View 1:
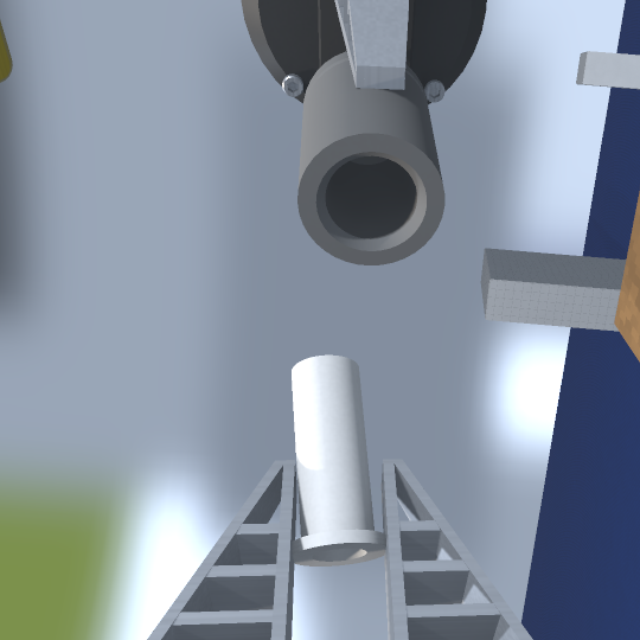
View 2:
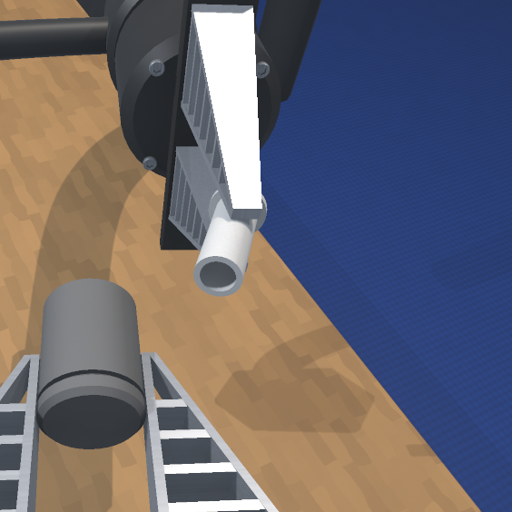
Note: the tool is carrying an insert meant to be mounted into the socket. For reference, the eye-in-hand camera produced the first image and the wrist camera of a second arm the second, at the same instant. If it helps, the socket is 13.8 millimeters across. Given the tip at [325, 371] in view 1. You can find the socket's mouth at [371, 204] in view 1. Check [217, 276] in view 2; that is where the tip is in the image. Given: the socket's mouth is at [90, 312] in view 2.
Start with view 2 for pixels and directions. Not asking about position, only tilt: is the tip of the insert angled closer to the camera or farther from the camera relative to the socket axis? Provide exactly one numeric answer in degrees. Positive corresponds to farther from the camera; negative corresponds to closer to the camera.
-8
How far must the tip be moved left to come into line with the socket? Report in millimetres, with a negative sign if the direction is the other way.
+30.9
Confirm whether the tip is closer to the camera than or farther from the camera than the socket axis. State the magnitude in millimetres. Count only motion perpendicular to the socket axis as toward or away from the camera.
2.4 mm closer
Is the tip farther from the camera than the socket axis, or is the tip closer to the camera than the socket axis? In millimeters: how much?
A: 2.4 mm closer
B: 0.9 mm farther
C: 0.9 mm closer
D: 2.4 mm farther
A
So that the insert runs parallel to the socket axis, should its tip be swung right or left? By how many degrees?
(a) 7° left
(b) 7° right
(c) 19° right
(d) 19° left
c
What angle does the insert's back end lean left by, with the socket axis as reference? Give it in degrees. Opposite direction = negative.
-19
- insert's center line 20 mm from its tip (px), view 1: [333, 480]
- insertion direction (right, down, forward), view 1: [-0.07, -0.74, 0.67]
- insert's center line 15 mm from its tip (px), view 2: [227, 242]
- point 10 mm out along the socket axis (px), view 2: [89, 283]
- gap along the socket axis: 4.0 mm
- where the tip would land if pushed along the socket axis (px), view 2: [220, 288]
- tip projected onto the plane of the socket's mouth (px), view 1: [325, 355]
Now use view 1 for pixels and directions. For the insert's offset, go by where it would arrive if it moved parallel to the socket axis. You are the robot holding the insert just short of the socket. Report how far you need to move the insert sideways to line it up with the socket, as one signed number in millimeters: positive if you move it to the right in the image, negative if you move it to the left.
+7.9 mm
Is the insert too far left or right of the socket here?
left
